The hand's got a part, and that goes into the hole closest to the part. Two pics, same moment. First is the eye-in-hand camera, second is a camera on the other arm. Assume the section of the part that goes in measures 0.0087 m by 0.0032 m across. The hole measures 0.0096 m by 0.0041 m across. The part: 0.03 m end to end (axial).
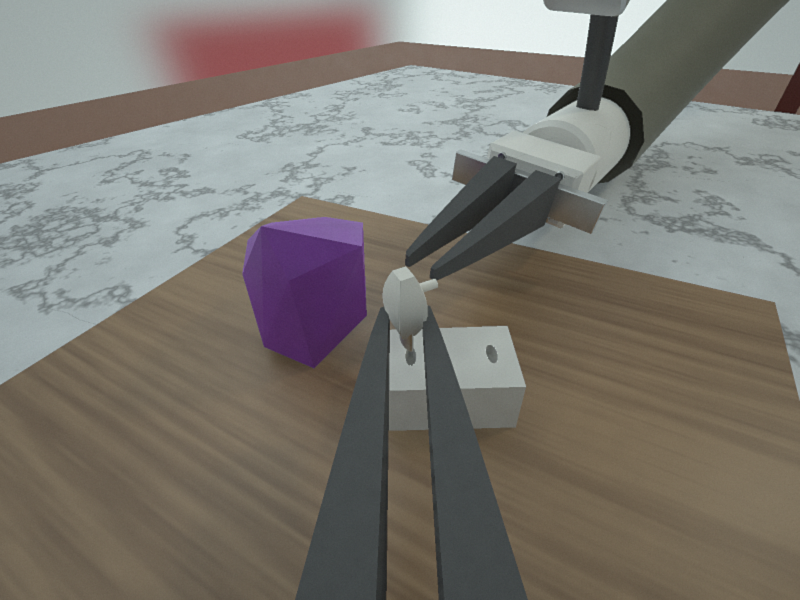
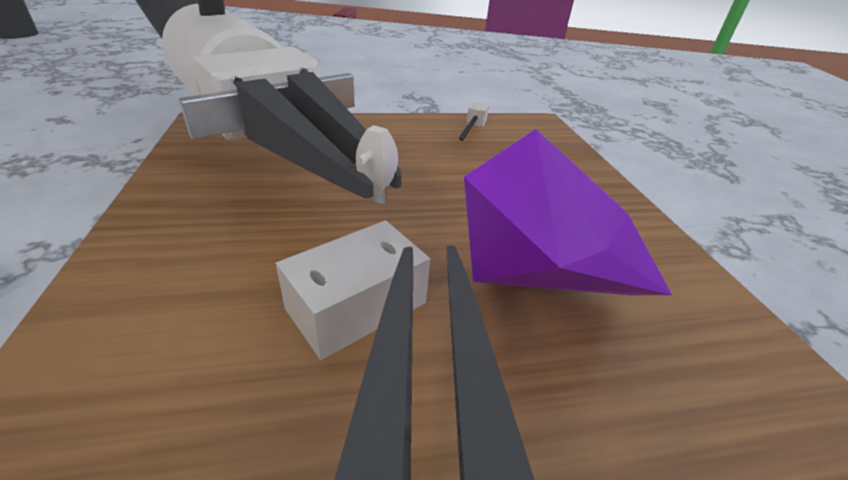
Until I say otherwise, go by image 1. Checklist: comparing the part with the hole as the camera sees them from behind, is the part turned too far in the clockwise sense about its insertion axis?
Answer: No
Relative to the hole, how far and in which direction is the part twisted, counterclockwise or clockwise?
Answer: It's twisted 25° counterclockwise.
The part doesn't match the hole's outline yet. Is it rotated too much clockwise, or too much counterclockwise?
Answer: It's rotated too much counterclockwise.
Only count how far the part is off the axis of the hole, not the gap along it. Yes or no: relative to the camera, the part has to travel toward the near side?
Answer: No
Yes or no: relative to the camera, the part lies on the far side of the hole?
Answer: No
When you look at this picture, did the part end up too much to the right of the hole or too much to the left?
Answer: left
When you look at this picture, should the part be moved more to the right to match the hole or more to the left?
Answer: right
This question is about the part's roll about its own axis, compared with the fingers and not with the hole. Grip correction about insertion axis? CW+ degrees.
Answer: +25°
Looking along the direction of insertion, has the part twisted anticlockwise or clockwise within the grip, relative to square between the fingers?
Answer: anticlockwise
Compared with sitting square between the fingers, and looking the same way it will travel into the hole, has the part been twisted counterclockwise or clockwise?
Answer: counterclockwise
